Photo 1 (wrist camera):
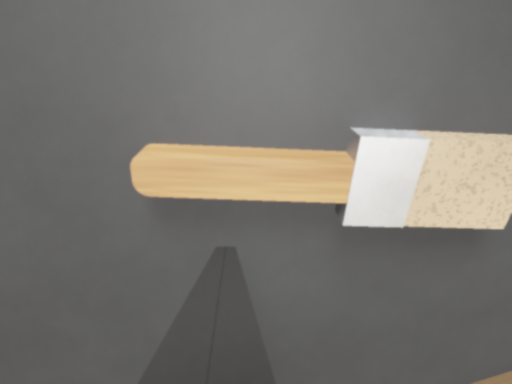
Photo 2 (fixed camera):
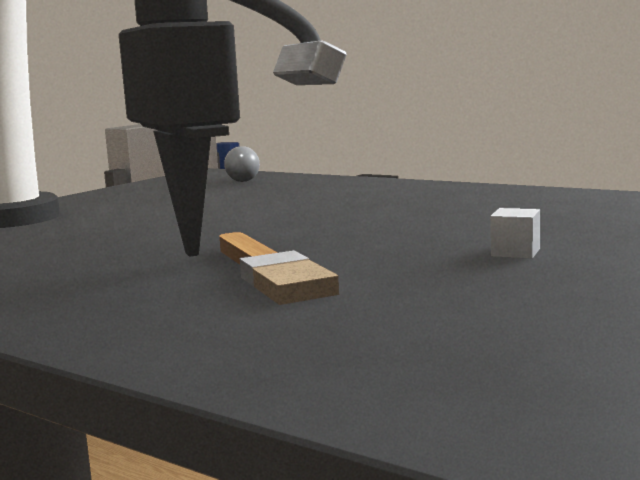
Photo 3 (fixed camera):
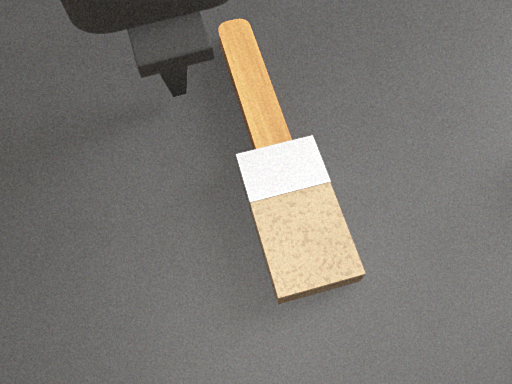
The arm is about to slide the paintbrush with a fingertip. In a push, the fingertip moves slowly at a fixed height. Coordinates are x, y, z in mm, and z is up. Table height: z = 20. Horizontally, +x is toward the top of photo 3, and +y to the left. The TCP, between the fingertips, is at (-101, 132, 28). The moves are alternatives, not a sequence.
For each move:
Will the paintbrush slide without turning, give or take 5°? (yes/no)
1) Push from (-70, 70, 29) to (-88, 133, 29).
no
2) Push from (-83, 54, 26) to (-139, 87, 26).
no
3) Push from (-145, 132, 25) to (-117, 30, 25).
no
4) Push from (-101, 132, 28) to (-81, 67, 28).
no
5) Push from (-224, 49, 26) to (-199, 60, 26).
yes
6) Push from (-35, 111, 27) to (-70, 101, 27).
yes
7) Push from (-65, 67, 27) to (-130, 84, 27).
no
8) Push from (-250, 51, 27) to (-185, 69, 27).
yes
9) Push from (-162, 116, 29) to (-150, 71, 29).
no
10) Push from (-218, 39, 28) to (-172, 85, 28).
no
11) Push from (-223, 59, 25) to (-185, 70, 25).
yes
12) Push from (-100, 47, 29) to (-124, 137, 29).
no
